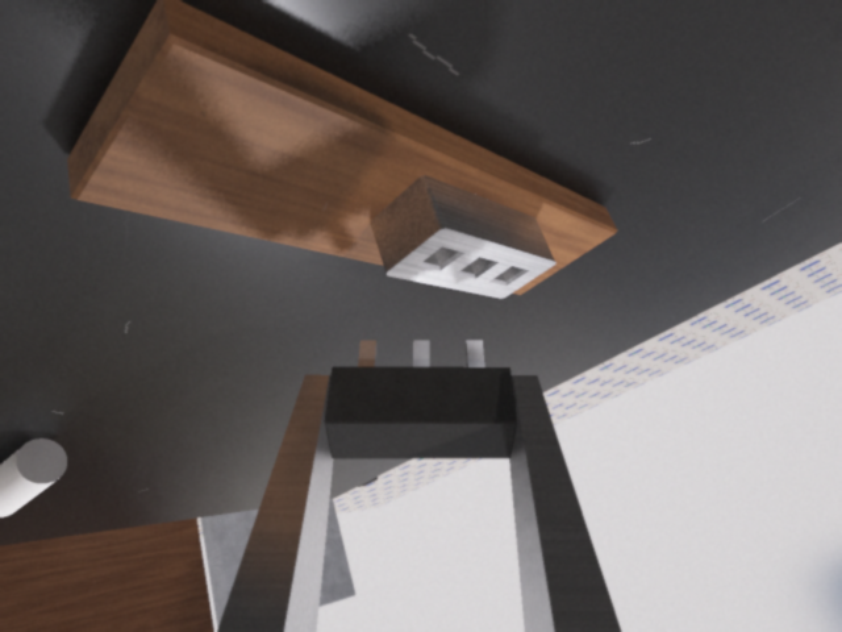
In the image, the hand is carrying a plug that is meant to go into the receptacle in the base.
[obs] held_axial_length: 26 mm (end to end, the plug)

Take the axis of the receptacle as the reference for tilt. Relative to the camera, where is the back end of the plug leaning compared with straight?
Toward the camera

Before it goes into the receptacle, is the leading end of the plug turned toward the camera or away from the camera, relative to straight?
away

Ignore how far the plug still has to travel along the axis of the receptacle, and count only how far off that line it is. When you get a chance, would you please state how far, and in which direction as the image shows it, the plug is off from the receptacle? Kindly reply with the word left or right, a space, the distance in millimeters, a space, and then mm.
left 17.5 mm

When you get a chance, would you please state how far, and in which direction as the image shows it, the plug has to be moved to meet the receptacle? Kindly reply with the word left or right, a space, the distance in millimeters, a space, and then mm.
right 17.5 mm

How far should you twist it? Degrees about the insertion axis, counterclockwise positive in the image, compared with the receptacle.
-42

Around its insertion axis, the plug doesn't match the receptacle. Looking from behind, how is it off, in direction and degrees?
Counter-clockwise by 42°

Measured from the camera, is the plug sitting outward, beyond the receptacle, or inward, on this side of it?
Outward

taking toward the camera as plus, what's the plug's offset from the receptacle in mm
-10.5 mm

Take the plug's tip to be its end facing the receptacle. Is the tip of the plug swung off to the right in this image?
Yes.

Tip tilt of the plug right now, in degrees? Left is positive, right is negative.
-12°
